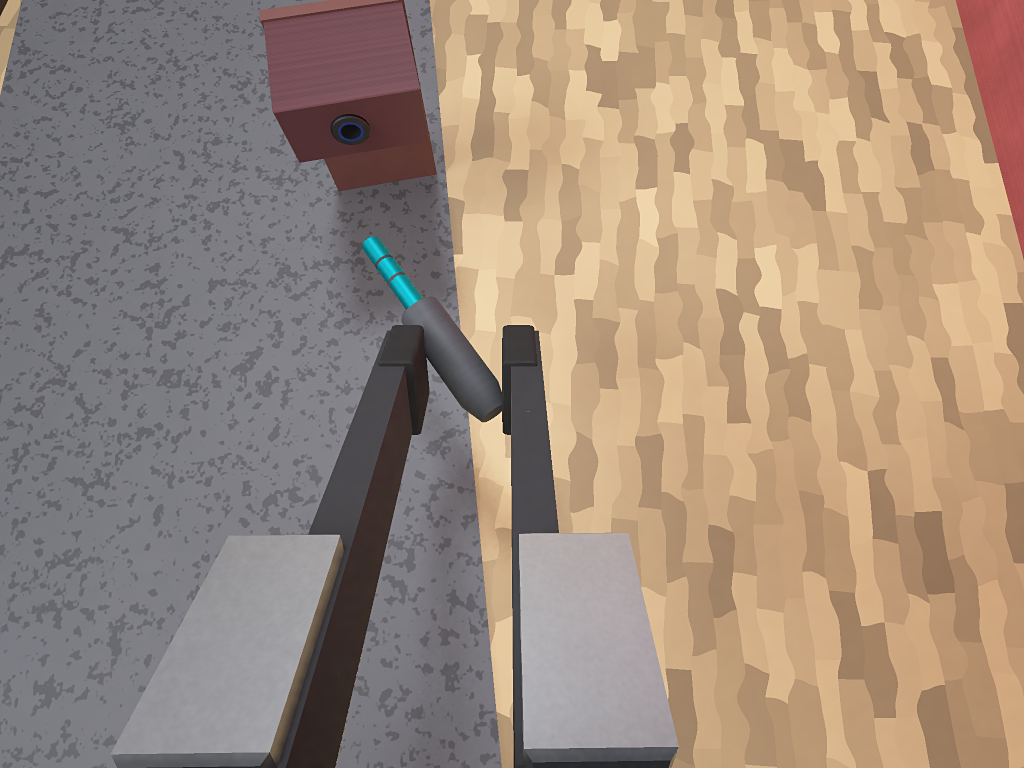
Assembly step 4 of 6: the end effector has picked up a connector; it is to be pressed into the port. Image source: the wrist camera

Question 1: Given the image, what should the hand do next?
Swing the connector's tail end 22.7° left and 4.3° away from the camera, pivoting on its leading end. Shift the connector 2.3 mm towards the camera. Then slide it straight in.
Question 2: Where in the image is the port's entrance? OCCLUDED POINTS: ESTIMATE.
[350, 131]
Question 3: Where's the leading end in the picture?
[369, 241]
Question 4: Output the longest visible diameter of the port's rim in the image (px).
21 px
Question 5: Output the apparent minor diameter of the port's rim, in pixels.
15 px
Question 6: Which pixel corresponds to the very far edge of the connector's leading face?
[370, 246]
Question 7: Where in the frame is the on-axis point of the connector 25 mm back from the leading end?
[411, 299]
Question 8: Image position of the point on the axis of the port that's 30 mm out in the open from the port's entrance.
[362, 205]
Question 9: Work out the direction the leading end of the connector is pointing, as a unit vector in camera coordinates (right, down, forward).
[-0.58, -0.77, 0.26]
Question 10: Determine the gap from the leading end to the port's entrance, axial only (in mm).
42.0 mm
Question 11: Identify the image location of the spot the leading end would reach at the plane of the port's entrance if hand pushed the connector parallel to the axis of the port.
[353, 137]
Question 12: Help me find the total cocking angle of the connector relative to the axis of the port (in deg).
23.1°
